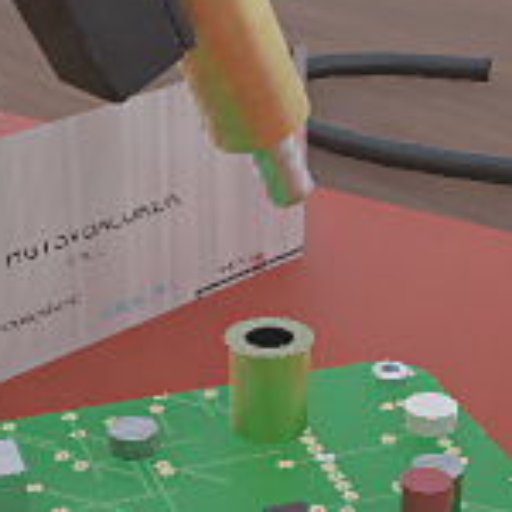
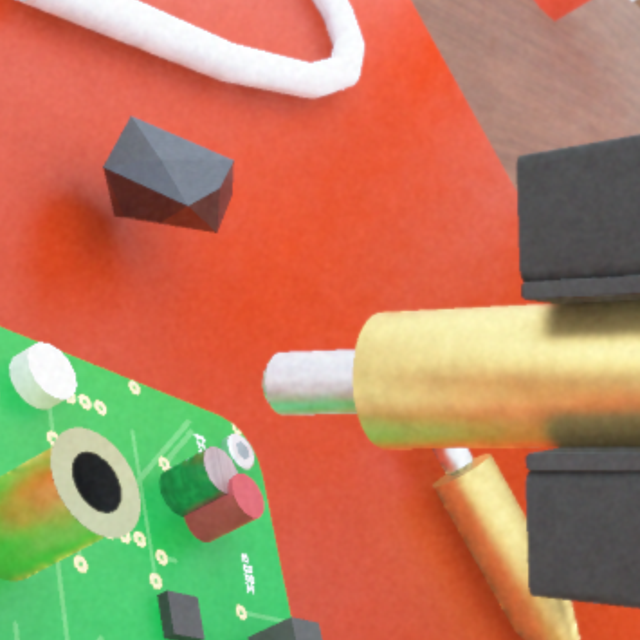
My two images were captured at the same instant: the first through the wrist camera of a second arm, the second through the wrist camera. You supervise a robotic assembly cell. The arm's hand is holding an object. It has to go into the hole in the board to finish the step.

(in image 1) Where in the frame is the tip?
x=292, y=197
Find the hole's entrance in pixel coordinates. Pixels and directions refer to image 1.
x=269, y=337
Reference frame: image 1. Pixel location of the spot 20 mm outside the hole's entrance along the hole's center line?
x=269, y=182
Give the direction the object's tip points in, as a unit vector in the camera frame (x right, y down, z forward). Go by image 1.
[0.32, 0.74, 0.59]
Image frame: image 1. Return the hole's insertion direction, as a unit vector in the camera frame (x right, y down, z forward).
[-0.01, 0.91, 0.41]
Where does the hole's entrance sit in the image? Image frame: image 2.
x=96, y=482
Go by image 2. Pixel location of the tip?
x=274, y=383
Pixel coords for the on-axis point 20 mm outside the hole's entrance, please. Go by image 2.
x=269, y=388
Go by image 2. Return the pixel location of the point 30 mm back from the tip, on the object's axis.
x=598, y=374
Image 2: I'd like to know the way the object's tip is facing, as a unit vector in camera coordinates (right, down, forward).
[-0.93, 0.02, 0.37]
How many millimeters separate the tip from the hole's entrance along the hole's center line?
18.9 mm
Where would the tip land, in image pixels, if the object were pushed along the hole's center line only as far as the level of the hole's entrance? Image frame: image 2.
x=115, y=470
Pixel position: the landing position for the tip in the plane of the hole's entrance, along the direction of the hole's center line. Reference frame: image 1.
x=291, y=344
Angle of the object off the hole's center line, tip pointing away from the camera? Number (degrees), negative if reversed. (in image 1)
14
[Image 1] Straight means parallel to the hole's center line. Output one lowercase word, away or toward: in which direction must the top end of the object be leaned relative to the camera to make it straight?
away
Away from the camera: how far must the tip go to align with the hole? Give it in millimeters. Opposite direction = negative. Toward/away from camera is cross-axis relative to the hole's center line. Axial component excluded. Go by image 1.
1.8
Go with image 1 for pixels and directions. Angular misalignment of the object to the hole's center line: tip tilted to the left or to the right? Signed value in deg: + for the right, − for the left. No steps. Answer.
19
